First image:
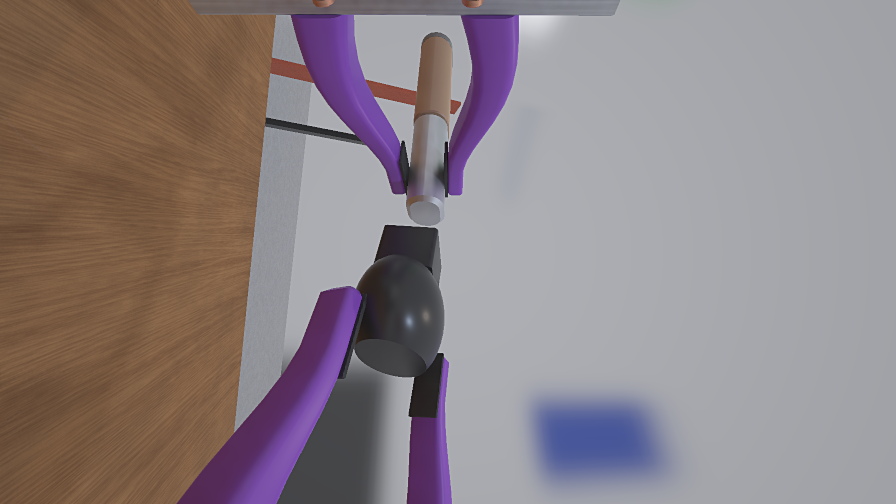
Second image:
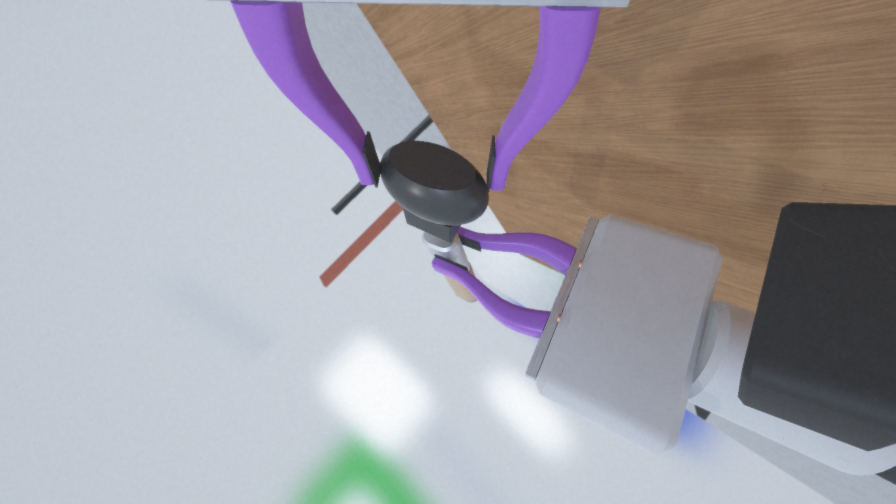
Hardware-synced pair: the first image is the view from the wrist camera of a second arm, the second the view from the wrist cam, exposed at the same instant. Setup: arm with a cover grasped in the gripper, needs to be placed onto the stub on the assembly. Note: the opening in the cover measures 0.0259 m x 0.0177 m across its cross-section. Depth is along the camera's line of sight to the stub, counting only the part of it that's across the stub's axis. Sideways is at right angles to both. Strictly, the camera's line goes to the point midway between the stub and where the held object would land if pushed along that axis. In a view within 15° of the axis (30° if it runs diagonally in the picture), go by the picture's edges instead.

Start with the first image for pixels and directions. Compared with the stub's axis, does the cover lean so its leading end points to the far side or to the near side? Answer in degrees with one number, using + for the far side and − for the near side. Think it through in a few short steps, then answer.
If it were straight, the cover would be seen about 65° from end-on
It's seen about 55° from end-on
Its rear end leans 65 - 55 = 10° to the near side, so its leading end points to the far side
Answer: 10
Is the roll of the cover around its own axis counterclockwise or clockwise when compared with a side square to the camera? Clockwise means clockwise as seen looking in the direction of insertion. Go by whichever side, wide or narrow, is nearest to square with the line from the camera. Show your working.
Across its leading end, its midline runs from [390, 246] to [440, 249]
Square to the camera, that would run from [390, 243] to [439, 253]
So it's rolled about 13° counterclockwise
Answer: counterclockwise
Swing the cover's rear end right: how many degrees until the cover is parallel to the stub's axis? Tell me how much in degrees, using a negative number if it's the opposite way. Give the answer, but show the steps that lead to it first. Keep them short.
Leading end at [415, 248]
30 mm back along its center line: [401, 312]
If it were straight, that would be at [409, 317]
The difference has a component of 7.3 px left
At about 2.62 px/mm, that's 7.3 / 2.62 = 2.8 mm
Its rear end leans asin(2.8 / 30) = 5° that way, so its leading end points right
Answer: 5
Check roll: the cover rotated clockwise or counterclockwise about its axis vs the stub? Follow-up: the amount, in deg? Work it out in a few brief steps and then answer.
Across its leading end, its midline runs from [390, 246] to [440, 249]
Matched to the stub, that would run from [390, 246] to [440, 250]
So it's rolled about 2° counterclockwise
Answer: counterclockwise, 2°
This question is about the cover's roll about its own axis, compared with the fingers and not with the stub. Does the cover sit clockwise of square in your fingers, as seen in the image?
Yes
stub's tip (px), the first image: [425, 214]
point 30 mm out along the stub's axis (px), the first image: [420, 276]
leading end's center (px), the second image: [436, 218]
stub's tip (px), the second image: [439, 236]
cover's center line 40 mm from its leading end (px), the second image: [432, 176]
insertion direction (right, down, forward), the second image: [0.22, 0.42, 0.88]
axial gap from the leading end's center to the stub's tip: 17.8 mm
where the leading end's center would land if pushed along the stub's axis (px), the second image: [443, 232]
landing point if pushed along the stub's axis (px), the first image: [418, 212]
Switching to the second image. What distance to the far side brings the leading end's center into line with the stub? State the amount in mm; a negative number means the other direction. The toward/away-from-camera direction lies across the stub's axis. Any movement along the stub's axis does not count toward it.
-1.0
